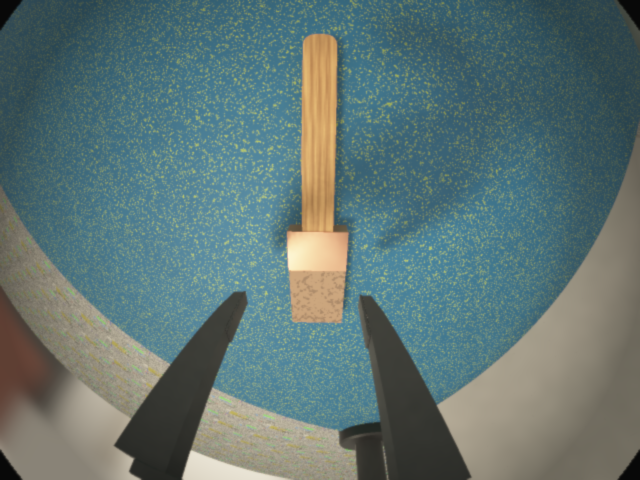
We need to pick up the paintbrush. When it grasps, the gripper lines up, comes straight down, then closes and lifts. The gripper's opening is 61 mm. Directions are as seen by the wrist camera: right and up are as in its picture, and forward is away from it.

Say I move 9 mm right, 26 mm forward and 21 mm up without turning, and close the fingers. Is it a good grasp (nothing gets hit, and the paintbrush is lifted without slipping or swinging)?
Yes.

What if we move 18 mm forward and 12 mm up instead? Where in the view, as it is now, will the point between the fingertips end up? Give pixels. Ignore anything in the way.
(303, 272)

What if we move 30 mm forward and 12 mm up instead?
(305, 271)

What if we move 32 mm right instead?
(361, 299)

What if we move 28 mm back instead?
(296, 316)

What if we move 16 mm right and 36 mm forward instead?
(329, 286)
